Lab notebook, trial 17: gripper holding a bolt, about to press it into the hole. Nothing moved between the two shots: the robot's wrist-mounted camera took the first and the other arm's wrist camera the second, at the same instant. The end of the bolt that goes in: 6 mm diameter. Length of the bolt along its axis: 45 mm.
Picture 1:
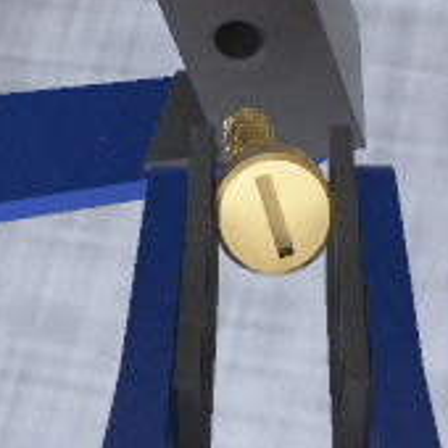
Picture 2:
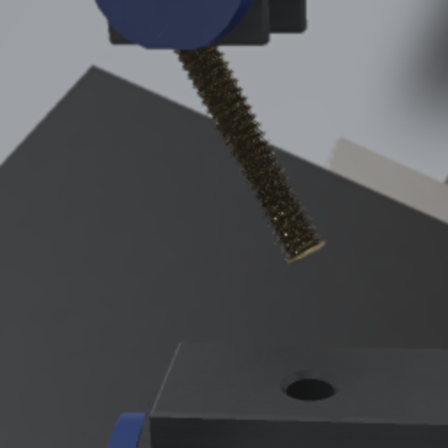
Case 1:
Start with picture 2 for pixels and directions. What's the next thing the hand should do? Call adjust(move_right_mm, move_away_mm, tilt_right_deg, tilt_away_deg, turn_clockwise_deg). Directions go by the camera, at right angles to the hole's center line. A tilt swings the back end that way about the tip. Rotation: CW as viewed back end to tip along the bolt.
adjust(0.5, -2.3, 28, -17, 0)

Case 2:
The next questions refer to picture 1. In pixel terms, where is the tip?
(247, 130)

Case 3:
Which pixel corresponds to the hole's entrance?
(237, 44)

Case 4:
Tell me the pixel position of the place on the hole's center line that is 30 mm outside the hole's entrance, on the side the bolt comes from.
(226, 205)

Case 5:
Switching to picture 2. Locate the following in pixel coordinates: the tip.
(307, 254)

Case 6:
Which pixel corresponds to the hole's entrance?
(310, 385)

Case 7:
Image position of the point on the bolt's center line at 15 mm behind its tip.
(253, 155)

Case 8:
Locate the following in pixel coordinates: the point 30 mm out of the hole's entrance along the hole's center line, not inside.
(311, 177)

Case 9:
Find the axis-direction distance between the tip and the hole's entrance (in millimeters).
18.5

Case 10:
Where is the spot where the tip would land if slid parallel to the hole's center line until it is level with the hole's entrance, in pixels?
(306, 376)

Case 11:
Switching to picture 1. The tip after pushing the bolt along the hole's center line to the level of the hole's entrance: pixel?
(252, 37)

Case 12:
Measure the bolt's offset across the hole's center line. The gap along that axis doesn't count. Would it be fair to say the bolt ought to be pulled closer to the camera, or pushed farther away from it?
pushed

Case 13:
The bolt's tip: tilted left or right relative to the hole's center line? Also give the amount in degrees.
3.5 deg left
